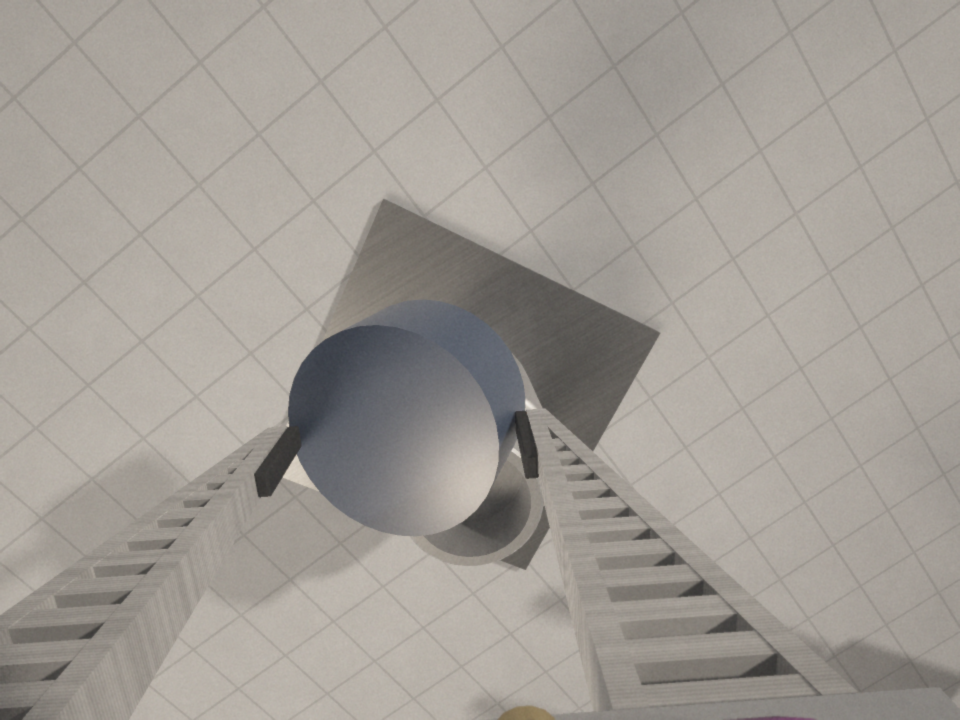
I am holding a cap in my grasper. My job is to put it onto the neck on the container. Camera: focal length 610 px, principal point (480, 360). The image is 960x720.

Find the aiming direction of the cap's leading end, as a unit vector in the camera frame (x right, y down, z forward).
[0.28, -0.30, 0.91]
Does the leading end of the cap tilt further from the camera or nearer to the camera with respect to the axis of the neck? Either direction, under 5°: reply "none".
none
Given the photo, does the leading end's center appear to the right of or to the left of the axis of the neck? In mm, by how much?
left, 8.9 mm
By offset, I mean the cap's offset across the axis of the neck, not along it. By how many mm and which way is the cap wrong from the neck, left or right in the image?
8.9 mm left
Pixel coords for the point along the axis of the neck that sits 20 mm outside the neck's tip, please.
(476, 547)
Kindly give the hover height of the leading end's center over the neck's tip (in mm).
13.8 mm
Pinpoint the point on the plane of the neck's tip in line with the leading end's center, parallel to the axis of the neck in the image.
(431, 376)
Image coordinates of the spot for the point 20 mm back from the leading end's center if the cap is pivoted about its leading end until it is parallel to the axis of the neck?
(429, 428)
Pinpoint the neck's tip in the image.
(472, 505)
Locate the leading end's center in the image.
(430, 394)
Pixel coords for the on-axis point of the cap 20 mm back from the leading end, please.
(396, 428)
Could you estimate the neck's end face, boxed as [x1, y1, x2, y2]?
[402, 441, 540, 565]
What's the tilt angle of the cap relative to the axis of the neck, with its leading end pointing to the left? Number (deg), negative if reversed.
-20.2
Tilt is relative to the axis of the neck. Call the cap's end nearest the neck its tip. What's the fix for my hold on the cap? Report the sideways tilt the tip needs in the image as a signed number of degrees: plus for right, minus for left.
-20.2°
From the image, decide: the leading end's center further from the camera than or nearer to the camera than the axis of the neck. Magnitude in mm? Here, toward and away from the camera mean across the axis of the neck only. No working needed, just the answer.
nearer, 37.8 mm
